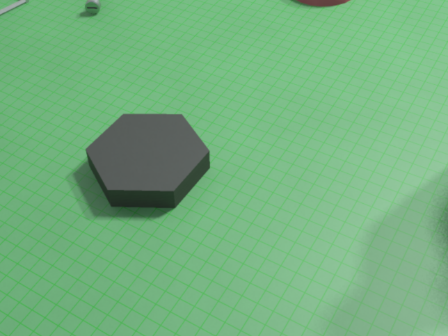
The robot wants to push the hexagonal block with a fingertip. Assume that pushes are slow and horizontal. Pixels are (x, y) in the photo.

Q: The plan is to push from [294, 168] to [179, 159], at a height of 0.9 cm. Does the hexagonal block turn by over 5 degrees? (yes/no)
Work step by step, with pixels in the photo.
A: In the photo, it goes mostly left.
The center of mass is at [148, 158].
The push's line passes through the center of mass.
Pushing left, through the center of mass, slides it with almost no turn.
Answer: no
